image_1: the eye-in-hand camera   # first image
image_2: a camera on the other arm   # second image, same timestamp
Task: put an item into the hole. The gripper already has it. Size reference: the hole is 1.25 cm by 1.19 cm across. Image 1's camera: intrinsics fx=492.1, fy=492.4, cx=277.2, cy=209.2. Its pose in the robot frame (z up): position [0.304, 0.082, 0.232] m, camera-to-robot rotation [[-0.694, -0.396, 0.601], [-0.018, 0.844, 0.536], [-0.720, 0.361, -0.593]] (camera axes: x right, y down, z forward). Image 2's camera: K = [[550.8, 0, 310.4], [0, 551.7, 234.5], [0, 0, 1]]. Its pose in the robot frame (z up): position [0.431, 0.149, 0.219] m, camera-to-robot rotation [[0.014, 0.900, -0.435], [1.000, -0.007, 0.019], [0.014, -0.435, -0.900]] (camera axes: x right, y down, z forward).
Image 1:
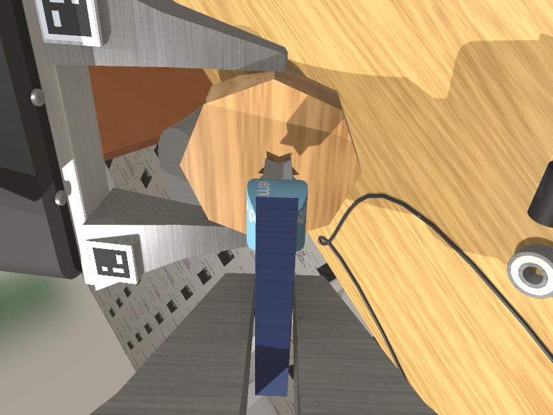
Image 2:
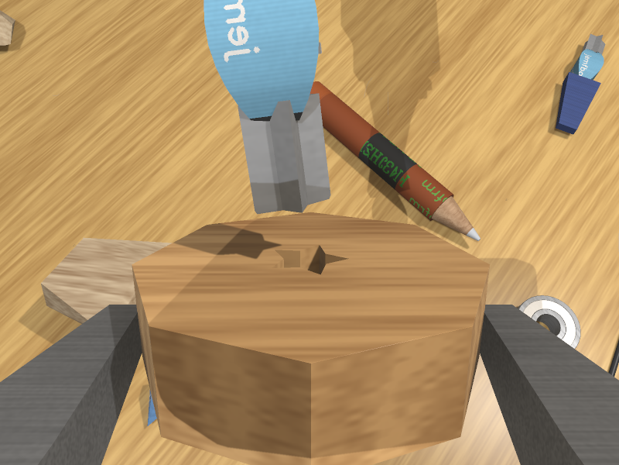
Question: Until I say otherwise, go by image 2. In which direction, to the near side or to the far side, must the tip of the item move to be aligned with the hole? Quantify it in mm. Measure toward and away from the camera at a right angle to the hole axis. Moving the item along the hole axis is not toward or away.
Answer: Far side, 0.1 mm
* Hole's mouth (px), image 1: [278, 167]
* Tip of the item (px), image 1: [277, 174]
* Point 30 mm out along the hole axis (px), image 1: [276, 224]
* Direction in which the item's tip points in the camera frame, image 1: [0.01, -0.43, 0.90]
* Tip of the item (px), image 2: [290, 203]
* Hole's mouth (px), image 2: [306, 258]
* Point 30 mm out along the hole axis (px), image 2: [306, 56]
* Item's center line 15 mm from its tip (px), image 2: [276, 102]
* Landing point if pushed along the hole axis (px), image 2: [291, 259]
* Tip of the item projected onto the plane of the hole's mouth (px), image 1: [278, 160]
